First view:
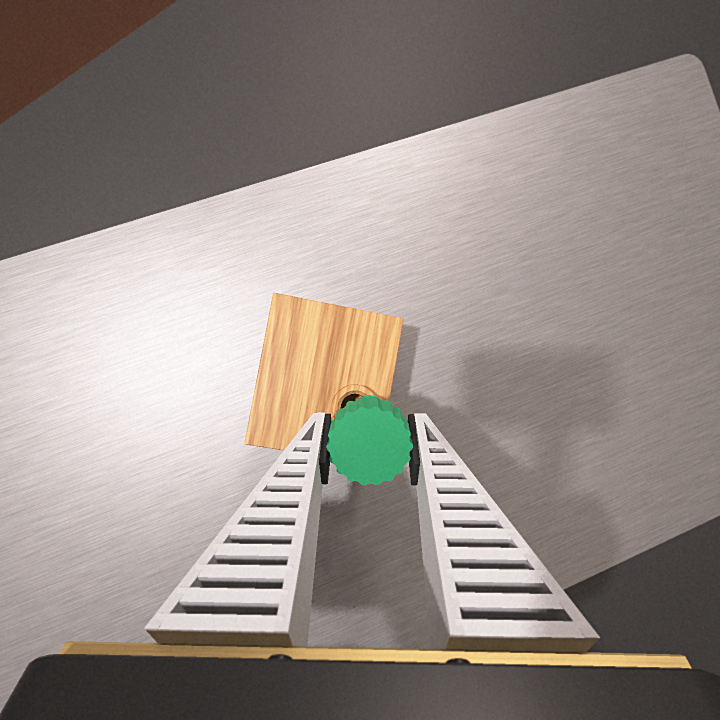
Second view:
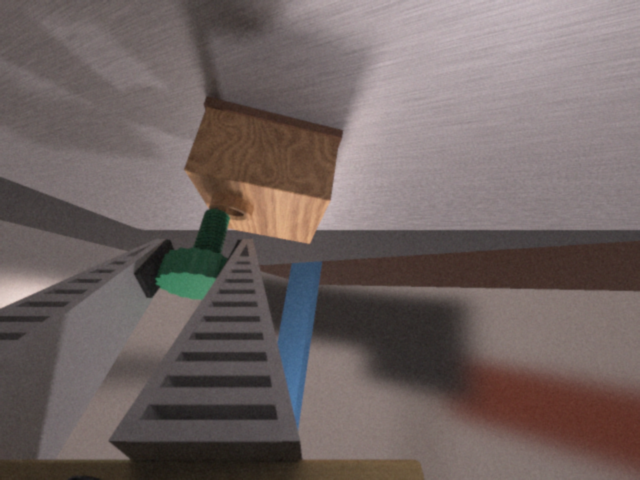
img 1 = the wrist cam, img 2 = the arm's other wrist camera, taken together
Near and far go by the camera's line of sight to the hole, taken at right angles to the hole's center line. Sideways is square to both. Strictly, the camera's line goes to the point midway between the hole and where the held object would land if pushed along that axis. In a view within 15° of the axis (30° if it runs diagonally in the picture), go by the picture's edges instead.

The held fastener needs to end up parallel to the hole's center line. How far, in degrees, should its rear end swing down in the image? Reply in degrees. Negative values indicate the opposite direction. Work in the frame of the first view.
-15
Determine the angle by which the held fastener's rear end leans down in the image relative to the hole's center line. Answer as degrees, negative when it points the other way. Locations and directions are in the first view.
+15
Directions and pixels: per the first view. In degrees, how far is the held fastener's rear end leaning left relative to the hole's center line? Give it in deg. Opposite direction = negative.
+8
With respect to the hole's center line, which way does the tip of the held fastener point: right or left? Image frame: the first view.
Right
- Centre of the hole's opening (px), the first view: (355,408)
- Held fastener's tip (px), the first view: (369,407)
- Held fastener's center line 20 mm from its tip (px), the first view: (369,426)
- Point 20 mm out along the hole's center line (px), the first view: (360,413)
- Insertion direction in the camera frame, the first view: [-0.12, 0.03, 0.99]
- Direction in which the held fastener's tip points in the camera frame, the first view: [0.03, -0.24, 0.97]
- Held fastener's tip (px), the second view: (217,216)
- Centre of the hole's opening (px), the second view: (230,214)
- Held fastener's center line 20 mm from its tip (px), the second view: (207,251)
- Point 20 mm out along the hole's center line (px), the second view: (219,254)
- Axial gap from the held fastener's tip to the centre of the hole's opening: 2 mm
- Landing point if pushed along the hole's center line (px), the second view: (218,212)
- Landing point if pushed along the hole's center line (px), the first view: (369,407)
